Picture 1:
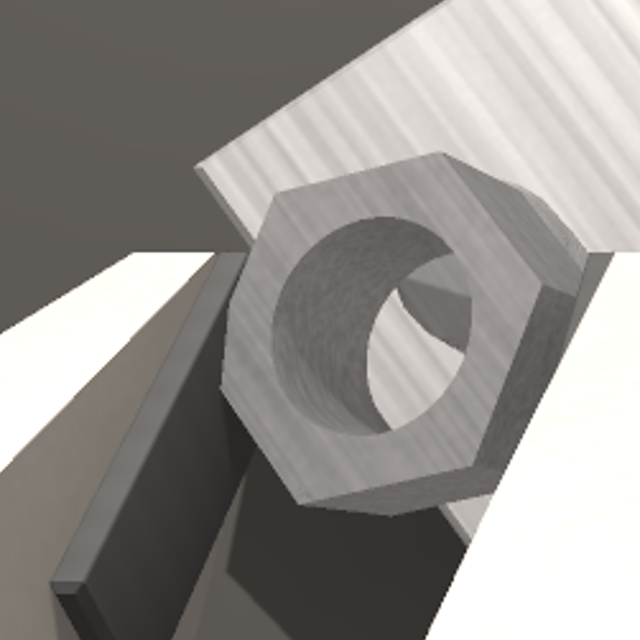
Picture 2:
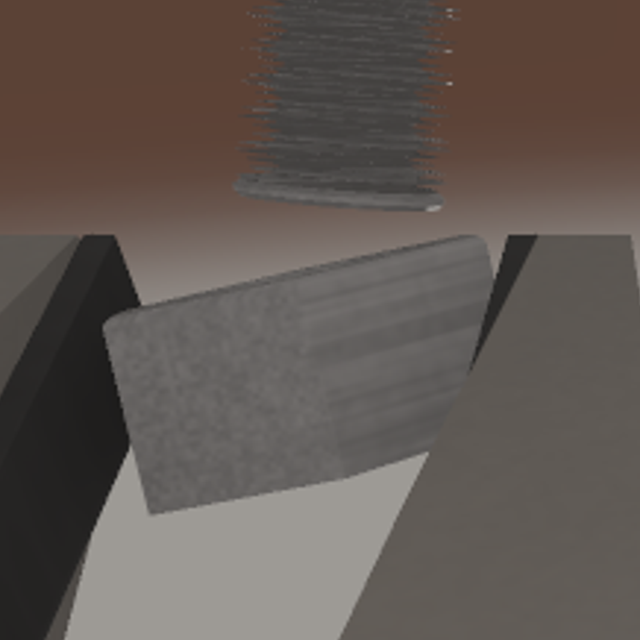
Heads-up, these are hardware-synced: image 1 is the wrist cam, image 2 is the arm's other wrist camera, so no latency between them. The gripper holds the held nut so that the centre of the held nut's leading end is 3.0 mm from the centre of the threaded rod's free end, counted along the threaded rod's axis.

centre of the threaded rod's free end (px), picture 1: (479, 260)
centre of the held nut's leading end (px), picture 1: (458, 351)
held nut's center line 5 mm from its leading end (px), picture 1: (408, 336)
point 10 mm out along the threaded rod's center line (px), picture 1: (439, 225)
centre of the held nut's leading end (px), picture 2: (298, 273)
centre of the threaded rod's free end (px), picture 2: (339, 201)
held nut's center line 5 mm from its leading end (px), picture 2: (323, 380)
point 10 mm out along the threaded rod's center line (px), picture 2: (322, 409)
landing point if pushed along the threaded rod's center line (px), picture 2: (303, 206)
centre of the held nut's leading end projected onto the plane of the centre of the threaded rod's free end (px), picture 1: (470, 358)

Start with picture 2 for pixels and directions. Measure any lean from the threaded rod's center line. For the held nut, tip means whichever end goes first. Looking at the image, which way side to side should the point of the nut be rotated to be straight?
Right

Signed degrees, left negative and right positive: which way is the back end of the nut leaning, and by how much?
+17°

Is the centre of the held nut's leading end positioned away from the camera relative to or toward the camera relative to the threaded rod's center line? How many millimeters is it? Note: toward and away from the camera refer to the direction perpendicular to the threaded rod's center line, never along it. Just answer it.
5.3 mm toward

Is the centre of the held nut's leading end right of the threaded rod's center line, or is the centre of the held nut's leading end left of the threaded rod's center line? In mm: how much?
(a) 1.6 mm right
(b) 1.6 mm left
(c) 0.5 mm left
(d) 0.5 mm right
b

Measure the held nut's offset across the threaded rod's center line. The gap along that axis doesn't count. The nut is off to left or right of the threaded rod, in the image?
Left
